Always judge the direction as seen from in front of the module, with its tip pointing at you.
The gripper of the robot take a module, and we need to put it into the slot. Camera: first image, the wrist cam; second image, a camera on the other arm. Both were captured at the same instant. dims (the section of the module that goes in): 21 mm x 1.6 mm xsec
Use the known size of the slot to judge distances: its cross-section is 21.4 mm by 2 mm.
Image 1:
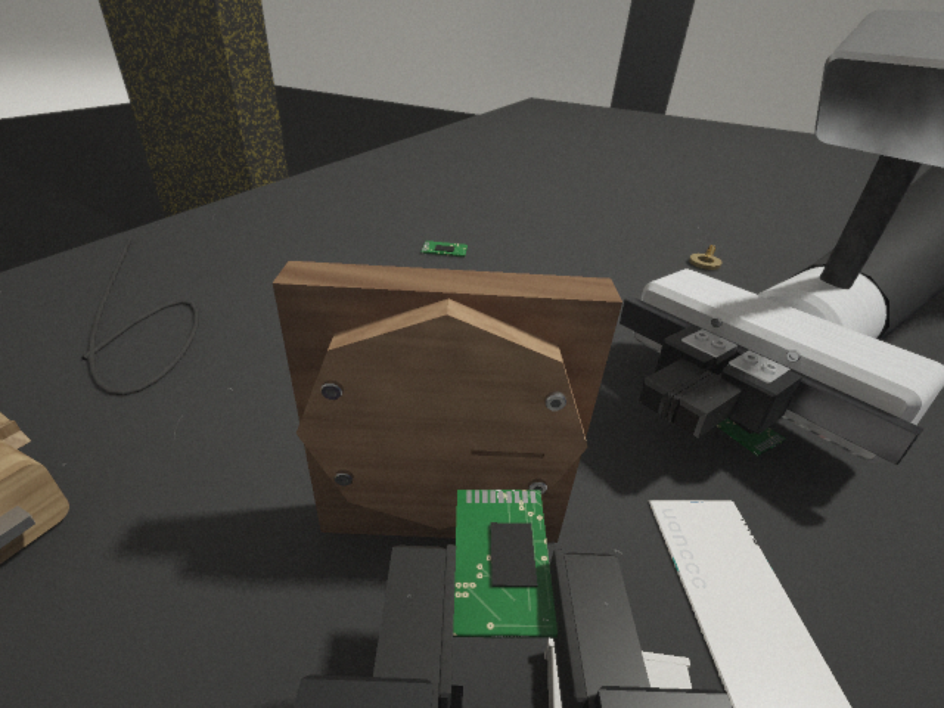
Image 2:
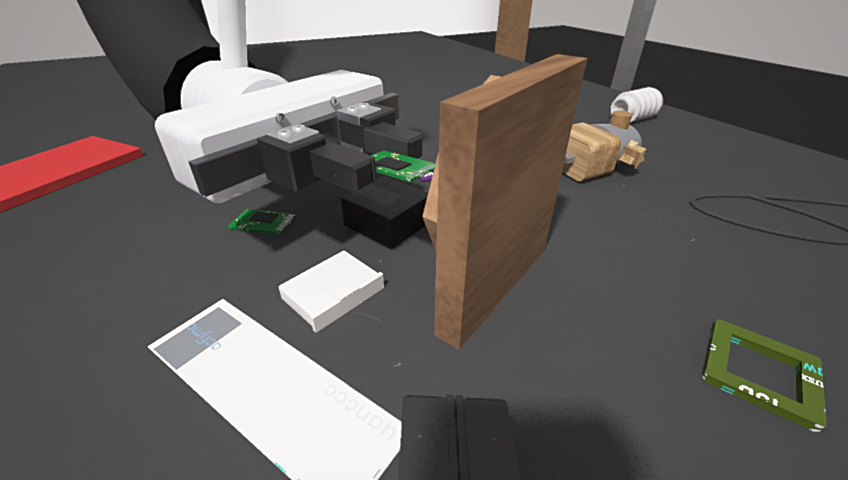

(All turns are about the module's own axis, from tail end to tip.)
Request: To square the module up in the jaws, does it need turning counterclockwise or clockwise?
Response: Counterclockwise
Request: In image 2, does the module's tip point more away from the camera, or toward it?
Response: Toward
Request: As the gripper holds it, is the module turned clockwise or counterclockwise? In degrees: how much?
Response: Clockwise, 4 deg
